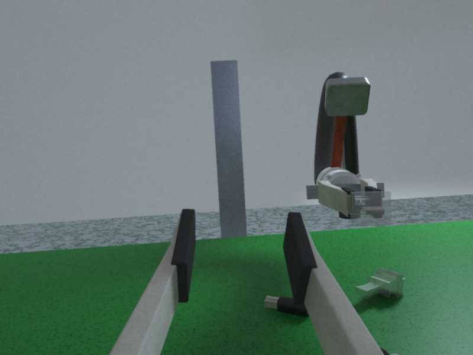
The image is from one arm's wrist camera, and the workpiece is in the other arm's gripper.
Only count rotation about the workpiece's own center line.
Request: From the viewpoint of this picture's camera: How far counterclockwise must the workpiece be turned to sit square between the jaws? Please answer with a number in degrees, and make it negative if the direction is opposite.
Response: 1
